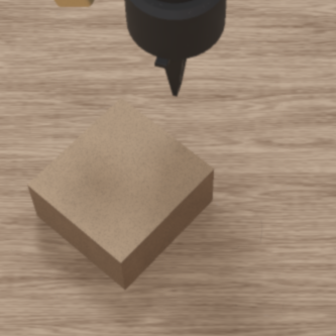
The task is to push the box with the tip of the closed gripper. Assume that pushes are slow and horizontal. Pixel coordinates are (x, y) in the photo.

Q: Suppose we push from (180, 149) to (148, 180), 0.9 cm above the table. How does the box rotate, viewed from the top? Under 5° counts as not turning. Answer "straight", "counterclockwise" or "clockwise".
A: straight
